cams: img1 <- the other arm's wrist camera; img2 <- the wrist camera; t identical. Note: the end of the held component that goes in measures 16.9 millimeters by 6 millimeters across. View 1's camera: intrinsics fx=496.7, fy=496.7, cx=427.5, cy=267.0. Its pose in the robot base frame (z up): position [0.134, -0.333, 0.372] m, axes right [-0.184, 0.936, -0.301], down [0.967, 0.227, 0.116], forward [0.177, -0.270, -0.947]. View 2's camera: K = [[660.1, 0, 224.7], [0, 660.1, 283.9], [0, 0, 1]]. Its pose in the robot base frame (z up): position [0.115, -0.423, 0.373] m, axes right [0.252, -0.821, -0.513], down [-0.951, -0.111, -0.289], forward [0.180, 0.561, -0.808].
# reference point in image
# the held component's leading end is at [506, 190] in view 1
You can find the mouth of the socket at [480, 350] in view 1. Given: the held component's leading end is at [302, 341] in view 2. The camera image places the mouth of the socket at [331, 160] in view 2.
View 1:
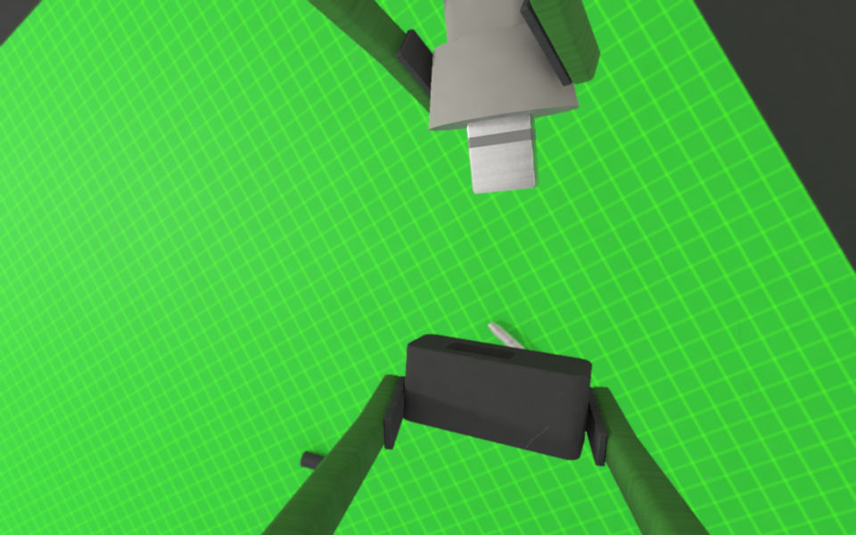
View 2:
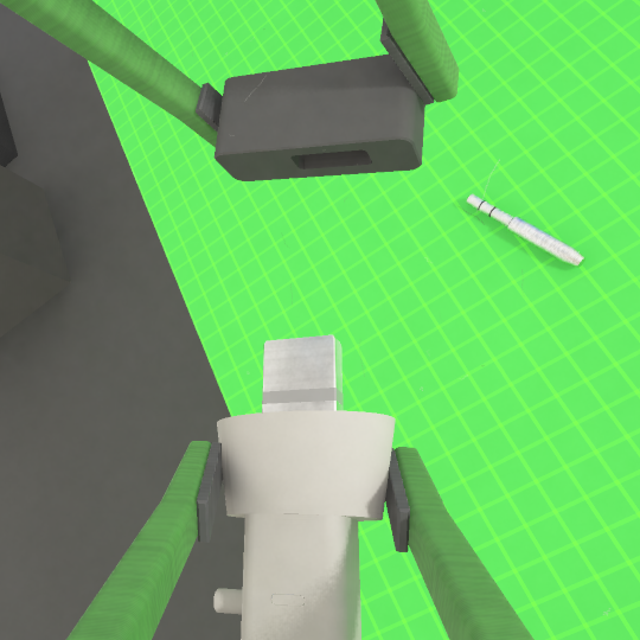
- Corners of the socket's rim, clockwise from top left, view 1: [444, 348], [454, 341], [517, 352], [510, 359]
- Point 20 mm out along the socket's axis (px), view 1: [485, 278]
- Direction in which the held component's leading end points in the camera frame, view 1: [0.11, 0.98, 0.16]
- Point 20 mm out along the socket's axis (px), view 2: [323, 238]
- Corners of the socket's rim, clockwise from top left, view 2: [289, 156], [365, 149], [373, 164], [299, 169]
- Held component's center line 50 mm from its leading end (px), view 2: [301, 581]
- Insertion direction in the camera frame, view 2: [0.13, -0.96, 0.24]
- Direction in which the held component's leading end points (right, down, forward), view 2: [0.05, -0.92, 0.39]
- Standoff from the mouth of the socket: 44 mm
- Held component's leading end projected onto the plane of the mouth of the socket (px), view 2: [320, 164]
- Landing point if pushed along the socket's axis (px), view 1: [493, 350]
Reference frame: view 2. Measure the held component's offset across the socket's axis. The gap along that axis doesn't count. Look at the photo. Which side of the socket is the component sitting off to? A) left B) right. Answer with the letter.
A
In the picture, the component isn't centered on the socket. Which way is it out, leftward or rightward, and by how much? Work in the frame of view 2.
Leftward, 3 mm
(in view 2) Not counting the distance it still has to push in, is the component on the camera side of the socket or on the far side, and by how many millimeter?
On the far side, 3 mm.
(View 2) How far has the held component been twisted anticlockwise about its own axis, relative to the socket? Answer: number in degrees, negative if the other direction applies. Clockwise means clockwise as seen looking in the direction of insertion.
-0.4
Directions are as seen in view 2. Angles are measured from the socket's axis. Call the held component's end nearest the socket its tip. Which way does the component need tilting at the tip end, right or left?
Right
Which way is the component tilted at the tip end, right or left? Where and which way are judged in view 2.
Left
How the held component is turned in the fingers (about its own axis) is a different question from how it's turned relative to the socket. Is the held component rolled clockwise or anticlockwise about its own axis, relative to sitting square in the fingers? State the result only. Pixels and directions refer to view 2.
Anticlockwise
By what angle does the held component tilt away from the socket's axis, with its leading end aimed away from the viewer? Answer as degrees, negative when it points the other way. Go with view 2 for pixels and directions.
8.4
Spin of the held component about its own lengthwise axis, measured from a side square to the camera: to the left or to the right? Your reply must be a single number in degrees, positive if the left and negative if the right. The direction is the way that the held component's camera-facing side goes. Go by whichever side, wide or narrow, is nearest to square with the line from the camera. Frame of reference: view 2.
18.0
